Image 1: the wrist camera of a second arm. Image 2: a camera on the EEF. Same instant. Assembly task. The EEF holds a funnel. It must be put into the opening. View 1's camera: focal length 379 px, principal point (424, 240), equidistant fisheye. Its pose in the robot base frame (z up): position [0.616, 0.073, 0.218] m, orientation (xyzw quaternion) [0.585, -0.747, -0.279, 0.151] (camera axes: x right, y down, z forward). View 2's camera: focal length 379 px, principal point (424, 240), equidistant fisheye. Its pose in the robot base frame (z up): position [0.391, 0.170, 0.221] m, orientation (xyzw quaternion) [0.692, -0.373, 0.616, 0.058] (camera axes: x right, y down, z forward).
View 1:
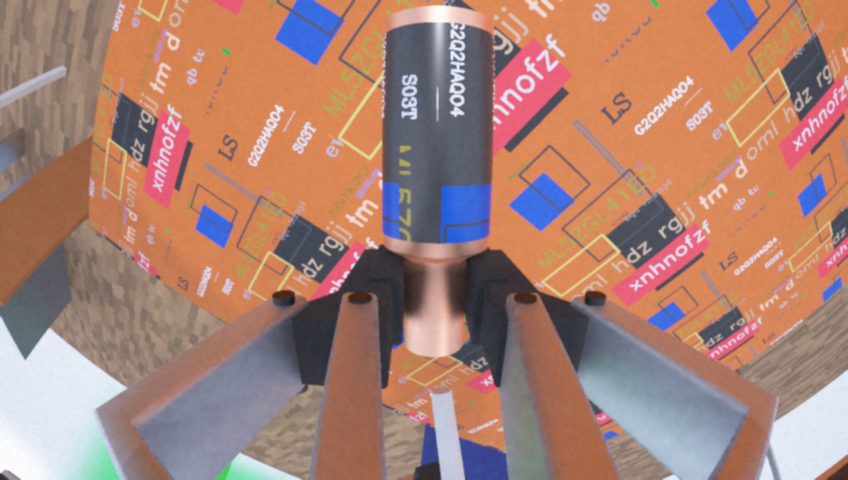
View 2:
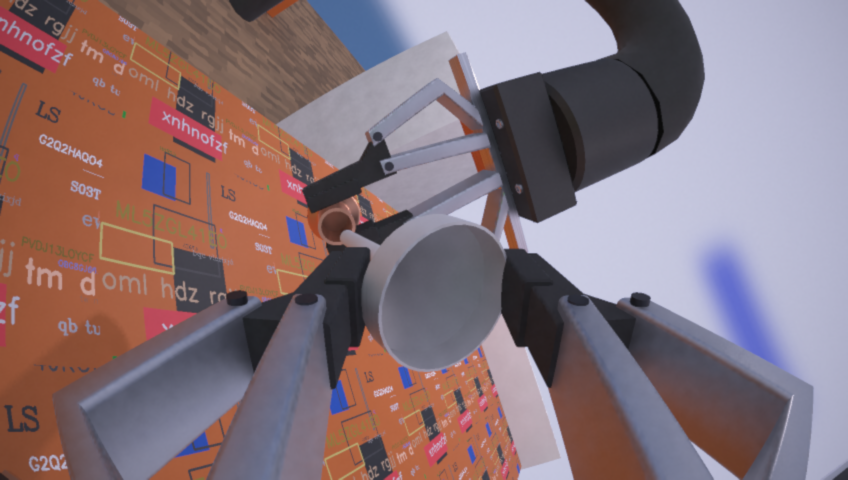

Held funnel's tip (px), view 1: (441, 390)
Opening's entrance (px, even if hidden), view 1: (433, 341)
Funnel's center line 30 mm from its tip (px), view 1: (451, 469)
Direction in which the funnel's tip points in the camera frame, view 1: [-0.13, -0.99, 0.01]
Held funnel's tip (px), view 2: (347, 237)
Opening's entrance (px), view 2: (336, 226)
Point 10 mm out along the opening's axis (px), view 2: (338, 231)
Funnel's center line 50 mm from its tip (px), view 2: (408, 275)
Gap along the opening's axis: 16.1 mm
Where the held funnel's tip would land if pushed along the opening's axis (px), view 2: (344, 229)
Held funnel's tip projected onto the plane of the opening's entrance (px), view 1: (442, 346)
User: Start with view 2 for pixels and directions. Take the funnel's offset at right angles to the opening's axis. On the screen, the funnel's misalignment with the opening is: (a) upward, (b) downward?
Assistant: (b) downward
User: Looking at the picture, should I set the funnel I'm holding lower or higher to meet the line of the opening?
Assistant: higher
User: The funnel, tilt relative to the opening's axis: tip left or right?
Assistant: Left
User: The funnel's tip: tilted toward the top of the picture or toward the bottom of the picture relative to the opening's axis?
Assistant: Up
